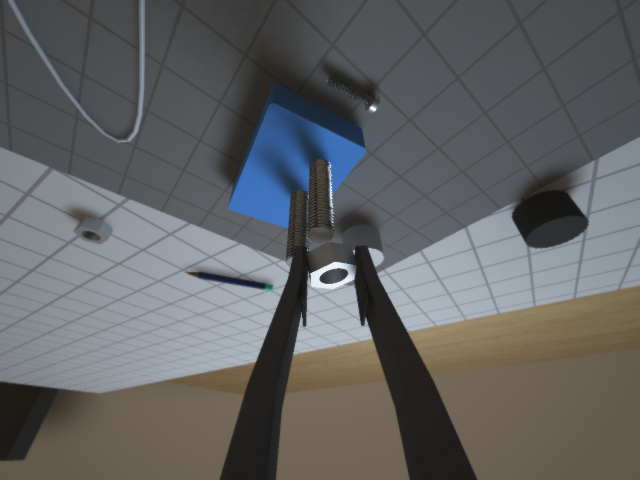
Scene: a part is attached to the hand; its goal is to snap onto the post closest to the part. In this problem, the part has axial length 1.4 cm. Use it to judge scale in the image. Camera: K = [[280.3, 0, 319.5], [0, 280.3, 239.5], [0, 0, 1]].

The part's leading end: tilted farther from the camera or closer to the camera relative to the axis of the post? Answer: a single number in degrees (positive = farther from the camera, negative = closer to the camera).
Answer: 0.2
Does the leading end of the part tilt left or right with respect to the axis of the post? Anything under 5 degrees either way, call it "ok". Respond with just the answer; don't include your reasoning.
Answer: left
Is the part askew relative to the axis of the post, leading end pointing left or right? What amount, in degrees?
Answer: left, 10.5 degrees
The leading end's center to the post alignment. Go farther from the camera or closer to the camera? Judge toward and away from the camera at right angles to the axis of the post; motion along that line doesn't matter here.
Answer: closer
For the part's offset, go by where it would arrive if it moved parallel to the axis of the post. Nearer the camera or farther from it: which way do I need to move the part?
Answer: Nearer the camera.
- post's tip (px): (321, 236)
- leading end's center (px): (328, 256)
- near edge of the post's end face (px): (320, 228)
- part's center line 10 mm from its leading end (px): (332, 270)
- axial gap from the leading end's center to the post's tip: 11.2 mm
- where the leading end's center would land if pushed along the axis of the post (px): (328, 240)
